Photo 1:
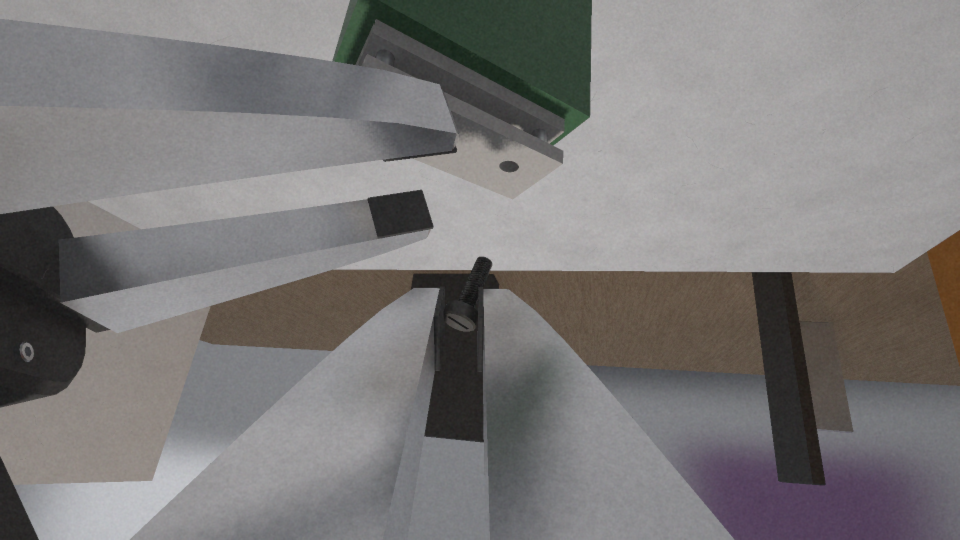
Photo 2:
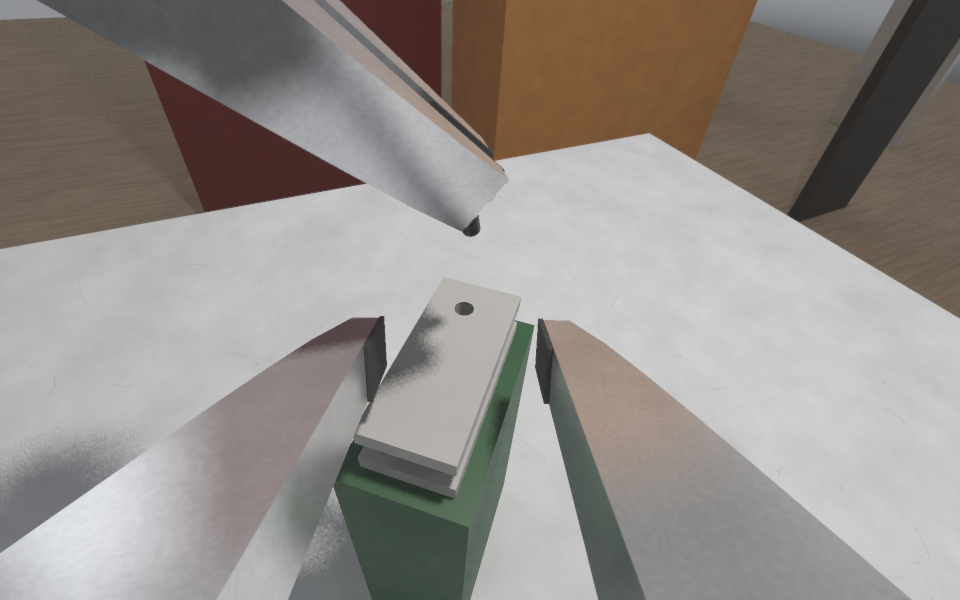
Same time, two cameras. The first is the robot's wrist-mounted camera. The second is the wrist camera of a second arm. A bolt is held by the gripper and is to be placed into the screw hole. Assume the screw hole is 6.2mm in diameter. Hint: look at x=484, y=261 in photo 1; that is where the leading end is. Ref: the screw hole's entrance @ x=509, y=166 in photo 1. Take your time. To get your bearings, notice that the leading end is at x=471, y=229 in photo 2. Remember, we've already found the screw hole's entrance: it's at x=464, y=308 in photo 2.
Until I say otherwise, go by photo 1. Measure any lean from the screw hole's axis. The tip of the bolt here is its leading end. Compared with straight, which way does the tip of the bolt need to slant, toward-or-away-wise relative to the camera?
Toward the camera

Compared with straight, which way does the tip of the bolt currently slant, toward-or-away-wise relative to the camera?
Away from the camera

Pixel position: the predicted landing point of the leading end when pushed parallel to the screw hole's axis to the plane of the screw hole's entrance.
x=495, y=165

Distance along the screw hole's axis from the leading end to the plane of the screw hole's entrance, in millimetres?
33 mm

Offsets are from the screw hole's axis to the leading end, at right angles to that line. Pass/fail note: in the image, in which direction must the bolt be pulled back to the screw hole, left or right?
Right

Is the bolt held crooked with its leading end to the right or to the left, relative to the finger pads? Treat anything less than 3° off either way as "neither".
right

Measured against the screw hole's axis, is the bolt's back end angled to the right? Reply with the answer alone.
no

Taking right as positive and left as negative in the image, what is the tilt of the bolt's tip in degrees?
14°

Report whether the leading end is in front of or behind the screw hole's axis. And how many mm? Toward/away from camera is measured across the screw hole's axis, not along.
0 mm

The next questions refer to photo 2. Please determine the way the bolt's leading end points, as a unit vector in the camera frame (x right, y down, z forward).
[0.08, 0.51, 0.86]

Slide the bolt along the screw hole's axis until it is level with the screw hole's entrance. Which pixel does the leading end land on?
x=466, y=318

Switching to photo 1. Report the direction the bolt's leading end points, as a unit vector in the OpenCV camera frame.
[0.34, -0.78, 0.53]

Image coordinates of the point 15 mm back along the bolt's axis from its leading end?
x=466, y=304

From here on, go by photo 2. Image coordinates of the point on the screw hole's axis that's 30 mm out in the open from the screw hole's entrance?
x=467, y=229

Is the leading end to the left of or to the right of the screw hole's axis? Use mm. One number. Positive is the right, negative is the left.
1

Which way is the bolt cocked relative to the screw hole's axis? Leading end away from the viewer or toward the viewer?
away

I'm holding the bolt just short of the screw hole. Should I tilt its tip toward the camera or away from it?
Toward the camera.
